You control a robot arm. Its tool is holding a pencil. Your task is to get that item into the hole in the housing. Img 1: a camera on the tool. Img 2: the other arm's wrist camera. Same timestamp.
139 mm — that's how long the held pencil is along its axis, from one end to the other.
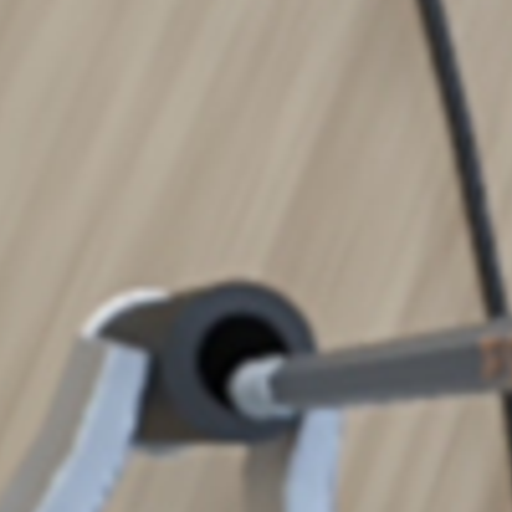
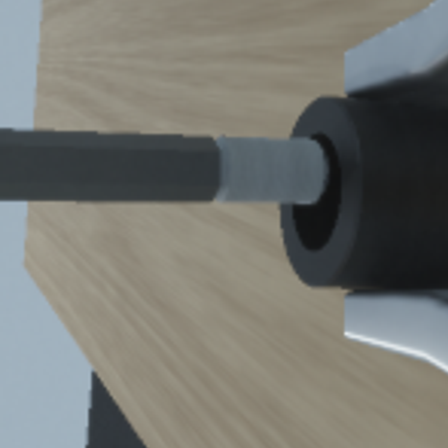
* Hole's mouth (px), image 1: [244, 362]
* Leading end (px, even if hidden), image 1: [256, 390]
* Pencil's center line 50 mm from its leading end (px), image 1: [397, 370]
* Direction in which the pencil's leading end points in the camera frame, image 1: [-0.53, 0.01, 0.85]
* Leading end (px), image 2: [318, 171]
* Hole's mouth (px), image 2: [315, 192]
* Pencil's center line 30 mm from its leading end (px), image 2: [75, 166]
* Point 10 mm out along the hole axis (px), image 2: [242, 188]
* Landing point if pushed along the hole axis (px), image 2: [328, 172]
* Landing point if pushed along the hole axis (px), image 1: [253, 390]

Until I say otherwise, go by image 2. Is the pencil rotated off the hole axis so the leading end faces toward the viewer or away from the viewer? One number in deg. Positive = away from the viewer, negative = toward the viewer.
0

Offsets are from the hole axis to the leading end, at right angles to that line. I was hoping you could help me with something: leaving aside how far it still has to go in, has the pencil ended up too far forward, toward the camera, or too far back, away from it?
forward

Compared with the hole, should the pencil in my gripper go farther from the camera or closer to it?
It should go farther from the camera.

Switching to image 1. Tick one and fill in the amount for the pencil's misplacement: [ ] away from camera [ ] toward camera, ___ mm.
Away from camera, 0.9 mm

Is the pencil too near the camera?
No
